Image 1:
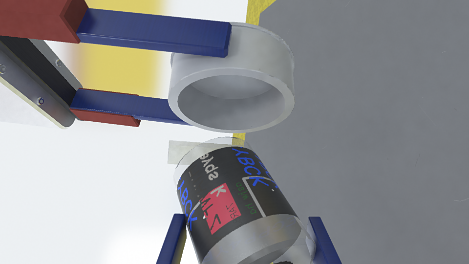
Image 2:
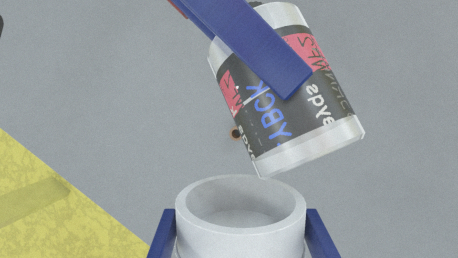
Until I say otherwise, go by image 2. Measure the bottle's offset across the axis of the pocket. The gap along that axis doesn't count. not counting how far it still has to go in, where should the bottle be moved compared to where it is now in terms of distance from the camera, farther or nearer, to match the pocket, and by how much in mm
farther, 3.9 mm
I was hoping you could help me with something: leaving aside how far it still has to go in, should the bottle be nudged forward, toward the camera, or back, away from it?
back
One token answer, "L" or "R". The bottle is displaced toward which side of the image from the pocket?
R
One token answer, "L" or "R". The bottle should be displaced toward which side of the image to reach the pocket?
L
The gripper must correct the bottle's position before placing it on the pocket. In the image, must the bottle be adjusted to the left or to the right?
To the left
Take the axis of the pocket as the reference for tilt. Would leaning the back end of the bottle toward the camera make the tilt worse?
No
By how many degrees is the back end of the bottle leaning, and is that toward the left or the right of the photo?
27°, toward the left.
